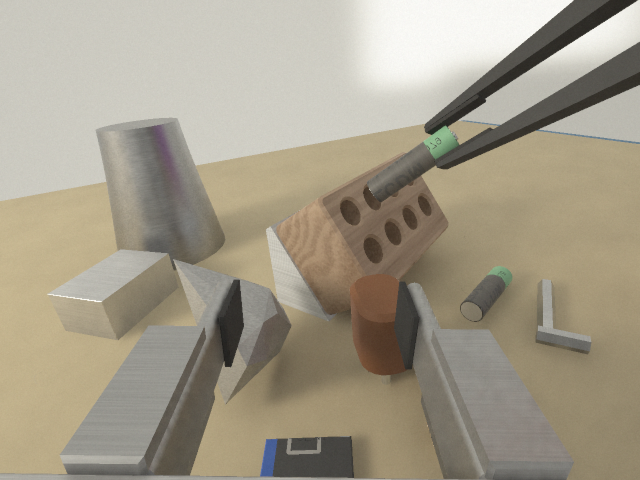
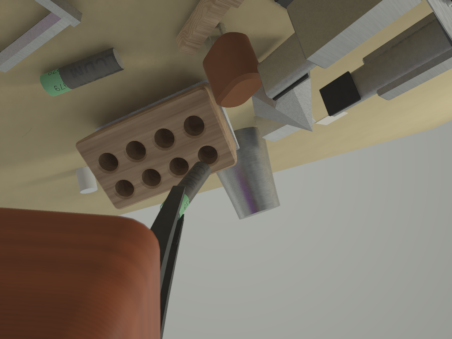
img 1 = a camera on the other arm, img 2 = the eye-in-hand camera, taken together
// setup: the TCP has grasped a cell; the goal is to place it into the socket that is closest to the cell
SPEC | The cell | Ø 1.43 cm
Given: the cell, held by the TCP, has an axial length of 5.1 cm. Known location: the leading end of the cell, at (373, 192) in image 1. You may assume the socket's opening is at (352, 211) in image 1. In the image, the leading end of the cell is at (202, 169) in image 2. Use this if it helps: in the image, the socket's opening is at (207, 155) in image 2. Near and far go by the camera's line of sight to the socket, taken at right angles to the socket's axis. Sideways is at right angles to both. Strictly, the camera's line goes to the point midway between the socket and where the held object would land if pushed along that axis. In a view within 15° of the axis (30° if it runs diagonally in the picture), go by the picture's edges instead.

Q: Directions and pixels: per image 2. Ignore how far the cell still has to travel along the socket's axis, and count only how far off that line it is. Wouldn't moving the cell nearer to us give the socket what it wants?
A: Yes
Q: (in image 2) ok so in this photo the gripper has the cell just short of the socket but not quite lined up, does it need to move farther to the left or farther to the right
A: farther to the right
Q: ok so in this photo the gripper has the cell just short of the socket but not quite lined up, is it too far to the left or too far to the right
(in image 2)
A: too far to the left
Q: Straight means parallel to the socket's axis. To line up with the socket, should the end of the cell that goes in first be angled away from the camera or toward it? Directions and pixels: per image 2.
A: away
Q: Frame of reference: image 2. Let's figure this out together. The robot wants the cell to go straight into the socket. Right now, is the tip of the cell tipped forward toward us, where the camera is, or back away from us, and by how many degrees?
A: Forward toward us, 17 degrees.
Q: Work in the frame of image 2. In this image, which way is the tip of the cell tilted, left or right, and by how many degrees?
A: Right, 16 degrees
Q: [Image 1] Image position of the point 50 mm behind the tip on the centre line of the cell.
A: (453, 136)
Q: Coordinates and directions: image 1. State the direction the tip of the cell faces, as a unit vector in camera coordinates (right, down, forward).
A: [-0.77, 0.52, 0.38]
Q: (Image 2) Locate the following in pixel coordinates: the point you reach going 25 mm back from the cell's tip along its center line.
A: (187, 188)
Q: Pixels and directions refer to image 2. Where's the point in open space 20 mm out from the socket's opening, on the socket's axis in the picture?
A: (205, 164)
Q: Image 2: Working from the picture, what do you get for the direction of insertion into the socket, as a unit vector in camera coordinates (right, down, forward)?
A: [0.02, -0.37, 0.93]
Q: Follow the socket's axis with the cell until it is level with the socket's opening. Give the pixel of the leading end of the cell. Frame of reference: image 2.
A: (204, 161)
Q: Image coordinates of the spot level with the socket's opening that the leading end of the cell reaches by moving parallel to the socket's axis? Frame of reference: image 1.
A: (353, 204)
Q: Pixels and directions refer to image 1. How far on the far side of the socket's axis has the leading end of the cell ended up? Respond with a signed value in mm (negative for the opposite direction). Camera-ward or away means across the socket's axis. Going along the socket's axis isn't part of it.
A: 4
